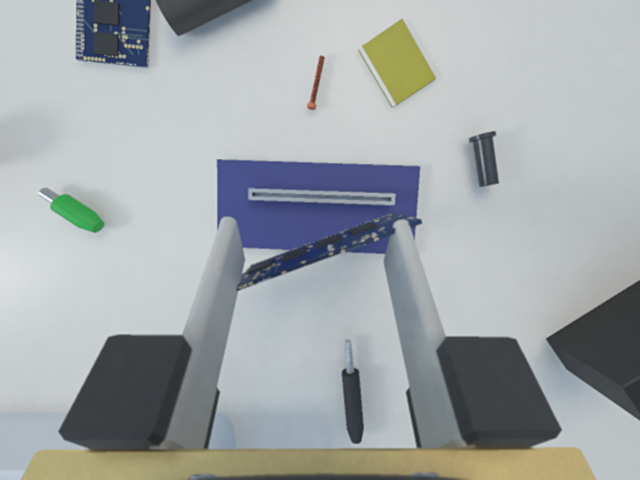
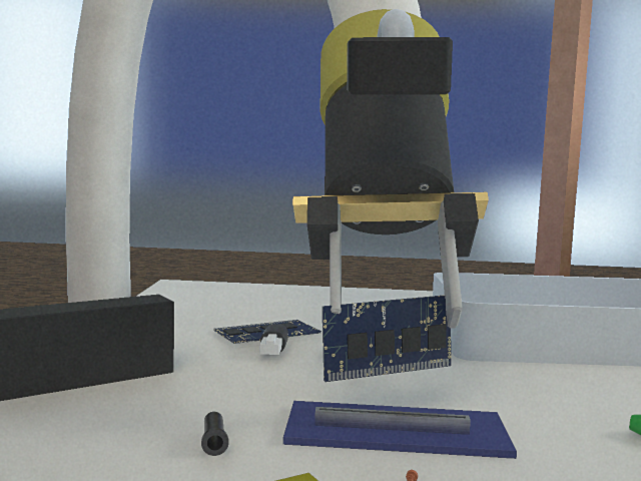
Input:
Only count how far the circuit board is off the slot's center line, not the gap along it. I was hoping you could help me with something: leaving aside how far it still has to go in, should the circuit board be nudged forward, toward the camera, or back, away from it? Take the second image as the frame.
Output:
forward
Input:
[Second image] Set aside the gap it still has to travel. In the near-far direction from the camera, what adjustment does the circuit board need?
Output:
Move it nearer the camera.
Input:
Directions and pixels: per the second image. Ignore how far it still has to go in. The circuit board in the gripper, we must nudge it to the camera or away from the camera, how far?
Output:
To the camera, 19 mm.
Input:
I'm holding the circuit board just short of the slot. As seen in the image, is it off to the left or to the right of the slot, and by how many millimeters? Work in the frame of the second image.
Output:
To the left, 2 mm
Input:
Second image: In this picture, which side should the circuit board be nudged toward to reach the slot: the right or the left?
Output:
It should be nudged toward the right.
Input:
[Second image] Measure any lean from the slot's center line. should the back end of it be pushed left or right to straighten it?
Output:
right
